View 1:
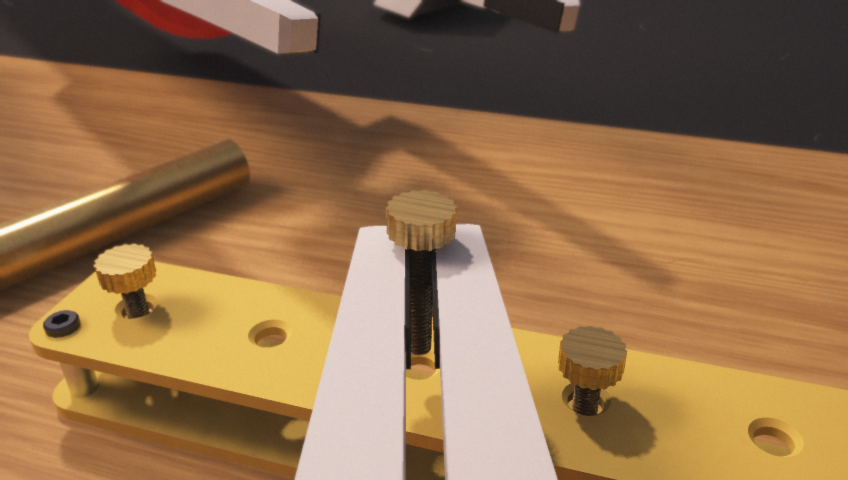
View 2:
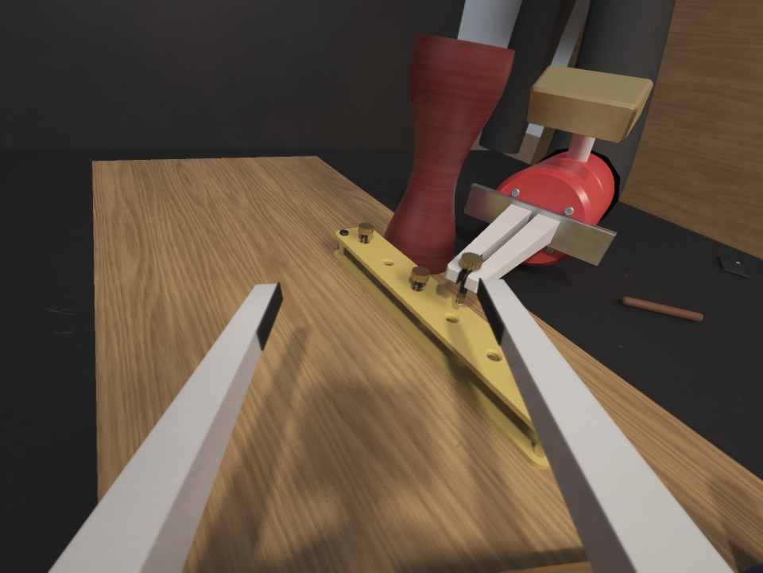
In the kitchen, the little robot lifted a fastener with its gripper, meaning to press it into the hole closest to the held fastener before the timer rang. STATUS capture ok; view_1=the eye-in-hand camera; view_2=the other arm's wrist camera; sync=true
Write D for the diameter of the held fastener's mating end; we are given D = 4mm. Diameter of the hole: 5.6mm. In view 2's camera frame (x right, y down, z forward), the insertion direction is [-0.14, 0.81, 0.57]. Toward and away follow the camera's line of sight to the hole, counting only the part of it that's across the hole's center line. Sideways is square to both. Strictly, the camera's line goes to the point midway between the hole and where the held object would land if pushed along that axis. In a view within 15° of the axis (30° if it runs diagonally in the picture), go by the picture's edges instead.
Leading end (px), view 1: (418, 347)
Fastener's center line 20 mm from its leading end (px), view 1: (421, 237)
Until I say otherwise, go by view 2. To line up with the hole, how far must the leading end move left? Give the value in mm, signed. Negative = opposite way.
1.2
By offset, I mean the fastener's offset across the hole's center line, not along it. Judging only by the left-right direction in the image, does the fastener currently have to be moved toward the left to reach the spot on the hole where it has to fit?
Yes
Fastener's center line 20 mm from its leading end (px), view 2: (469, 266)
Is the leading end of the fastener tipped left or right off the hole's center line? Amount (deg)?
Right, 2°
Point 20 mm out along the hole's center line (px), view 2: (462, 283)
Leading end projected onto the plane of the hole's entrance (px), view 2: (455, 314)
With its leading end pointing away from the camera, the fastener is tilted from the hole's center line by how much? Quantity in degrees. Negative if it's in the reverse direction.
0
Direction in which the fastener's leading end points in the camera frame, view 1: [-0.02, 0.85, 0.53]
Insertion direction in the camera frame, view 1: [0.02, 0.84, 0.54]
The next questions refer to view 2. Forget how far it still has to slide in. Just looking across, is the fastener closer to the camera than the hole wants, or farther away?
farther away
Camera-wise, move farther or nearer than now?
Nearer
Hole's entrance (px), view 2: (451, 317)
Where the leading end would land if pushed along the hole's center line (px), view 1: (419, 381)
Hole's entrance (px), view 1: (419, 363)
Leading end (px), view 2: (459, 302)
